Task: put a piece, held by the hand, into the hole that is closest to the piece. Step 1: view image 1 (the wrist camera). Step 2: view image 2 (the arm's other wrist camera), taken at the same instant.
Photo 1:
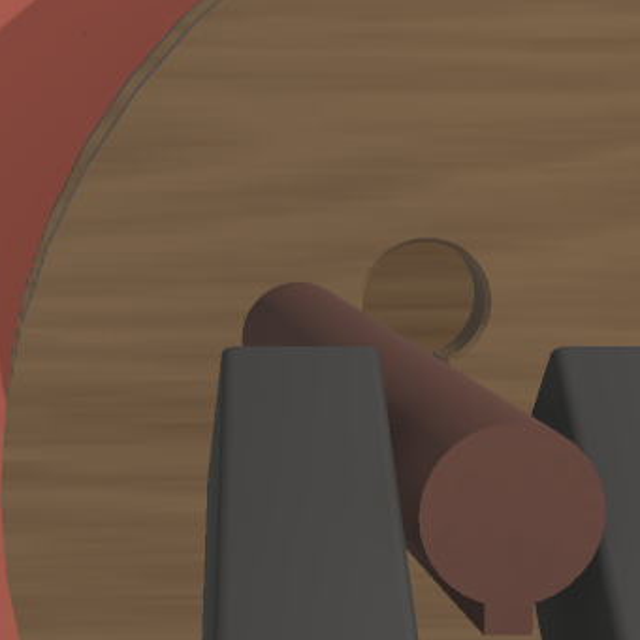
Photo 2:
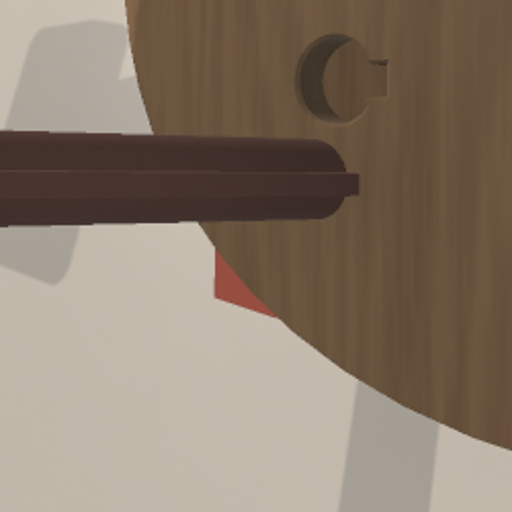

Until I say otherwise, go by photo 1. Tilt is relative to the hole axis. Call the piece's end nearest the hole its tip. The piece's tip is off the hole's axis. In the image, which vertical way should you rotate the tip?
Up

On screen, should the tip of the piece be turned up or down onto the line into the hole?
up

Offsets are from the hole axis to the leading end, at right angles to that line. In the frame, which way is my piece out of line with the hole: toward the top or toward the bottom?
bottom

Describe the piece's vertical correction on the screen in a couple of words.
Move it up

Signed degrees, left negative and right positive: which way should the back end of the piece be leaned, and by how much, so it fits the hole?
-2°

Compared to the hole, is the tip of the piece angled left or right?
Left.

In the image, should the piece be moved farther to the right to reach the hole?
Yes

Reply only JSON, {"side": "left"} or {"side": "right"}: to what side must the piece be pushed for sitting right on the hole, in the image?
{"side": "right"}
